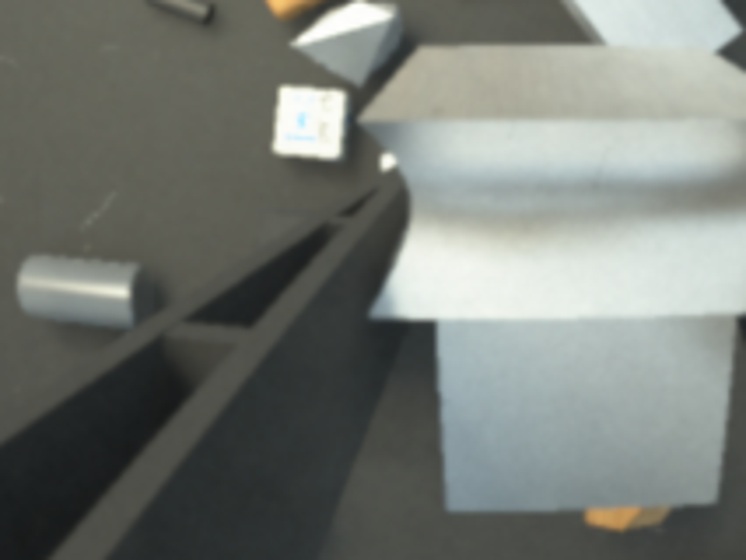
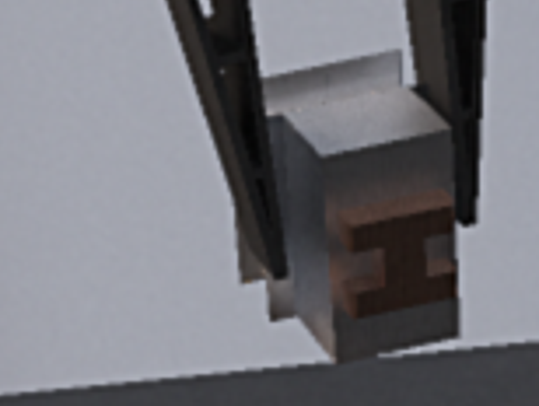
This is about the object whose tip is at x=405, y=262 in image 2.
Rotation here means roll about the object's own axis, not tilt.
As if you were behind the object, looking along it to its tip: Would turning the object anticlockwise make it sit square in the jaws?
no
